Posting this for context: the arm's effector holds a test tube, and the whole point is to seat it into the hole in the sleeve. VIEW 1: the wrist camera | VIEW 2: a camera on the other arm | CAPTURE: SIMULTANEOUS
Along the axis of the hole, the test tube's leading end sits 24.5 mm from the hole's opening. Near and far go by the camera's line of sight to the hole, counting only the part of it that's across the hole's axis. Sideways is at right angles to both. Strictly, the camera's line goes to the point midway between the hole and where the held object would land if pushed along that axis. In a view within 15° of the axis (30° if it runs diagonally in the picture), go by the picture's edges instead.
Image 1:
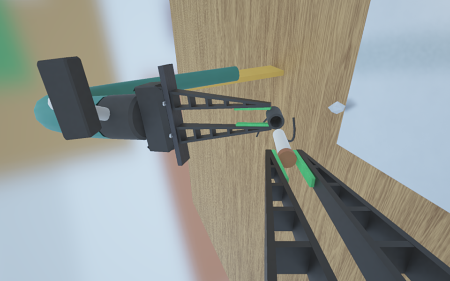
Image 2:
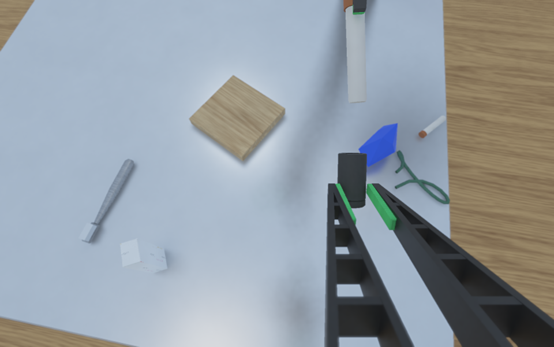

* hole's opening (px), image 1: (276, 121)
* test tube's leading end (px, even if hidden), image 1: (278, 134)
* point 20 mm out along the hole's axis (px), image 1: (278, 129)
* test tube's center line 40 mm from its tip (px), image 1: (285, 154)
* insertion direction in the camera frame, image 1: [0.09, -0.37, 0.93]
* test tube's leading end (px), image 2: (357, 102)
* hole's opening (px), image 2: (352, 153)
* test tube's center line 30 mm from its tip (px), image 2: (355, 37)
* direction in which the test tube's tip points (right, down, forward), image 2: [0.06, 0.99, 0.11]
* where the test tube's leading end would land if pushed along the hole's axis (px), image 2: (356, 153)
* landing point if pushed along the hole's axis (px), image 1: (275, 123)
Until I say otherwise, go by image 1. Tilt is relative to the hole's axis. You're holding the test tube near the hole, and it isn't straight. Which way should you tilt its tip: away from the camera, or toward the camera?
toward
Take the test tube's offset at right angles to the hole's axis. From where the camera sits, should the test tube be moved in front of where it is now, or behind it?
in front
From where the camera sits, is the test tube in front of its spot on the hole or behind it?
behind
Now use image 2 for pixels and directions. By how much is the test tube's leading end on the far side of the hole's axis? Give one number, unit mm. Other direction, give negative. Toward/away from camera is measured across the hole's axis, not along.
0
